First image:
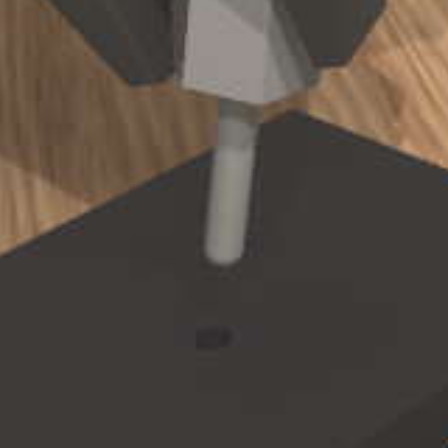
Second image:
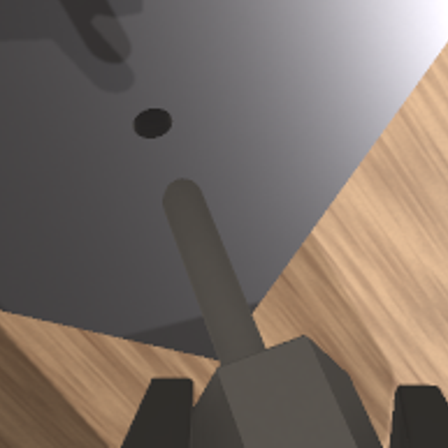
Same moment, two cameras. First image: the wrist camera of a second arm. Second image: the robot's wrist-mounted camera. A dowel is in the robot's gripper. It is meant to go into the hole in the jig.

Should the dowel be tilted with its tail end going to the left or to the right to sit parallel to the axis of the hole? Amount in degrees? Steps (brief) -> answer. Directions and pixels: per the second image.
Tip at [176, 185]
30 mm back along its center line: [267, 418]
If it were straight, that would be at [210, 435]
The difference has a component of 59.3 px to the right
At about 9.97 px/mm, that's 59.3 / 9.97 = 5.9 mm
Its tail end leans asin(5.9 / 30) = 11° that way, so its tip points to the left
Answer: 11° left
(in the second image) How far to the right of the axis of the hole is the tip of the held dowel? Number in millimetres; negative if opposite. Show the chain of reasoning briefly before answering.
Tip at [176, 185], hole at [152, 123]
Gap along the axis ≈ 11.2 mm
Pushed straight in, it lands at [167, 115]
Its miss has a component of 15.9 px to the right
Scale that way ≈ 7.5 px/mm
Offset = 15.9 / 7.5 = 2.1 mm
Answer: 2.1
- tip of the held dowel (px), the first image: [222, 262]
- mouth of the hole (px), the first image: [213, 338]
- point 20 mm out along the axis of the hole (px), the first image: [196, 206]
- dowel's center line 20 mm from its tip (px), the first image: [236, 128]
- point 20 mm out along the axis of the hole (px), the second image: [168, 256]
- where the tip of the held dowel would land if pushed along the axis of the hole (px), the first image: [230, 335]
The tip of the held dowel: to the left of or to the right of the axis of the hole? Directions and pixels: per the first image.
right
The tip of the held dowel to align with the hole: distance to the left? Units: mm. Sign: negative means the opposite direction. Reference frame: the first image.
2.3
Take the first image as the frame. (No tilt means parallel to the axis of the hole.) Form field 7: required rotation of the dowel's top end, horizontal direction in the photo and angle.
Left, 11°
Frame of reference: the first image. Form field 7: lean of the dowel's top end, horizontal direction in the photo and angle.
Right, 11°
